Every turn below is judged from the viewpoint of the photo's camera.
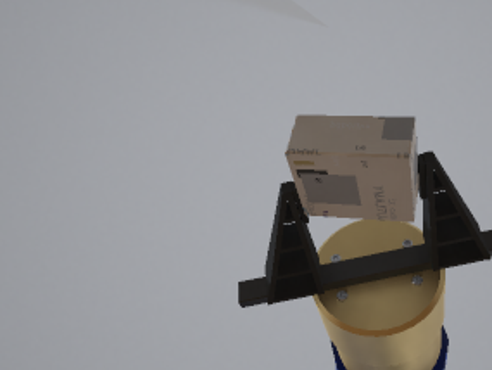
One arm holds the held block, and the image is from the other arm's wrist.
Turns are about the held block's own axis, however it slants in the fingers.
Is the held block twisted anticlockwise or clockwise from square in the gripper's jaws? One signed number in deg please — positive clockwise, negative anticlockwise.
+19

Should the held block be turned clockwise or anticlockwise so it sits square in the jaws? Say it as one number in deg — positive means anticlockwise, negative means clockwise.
+19
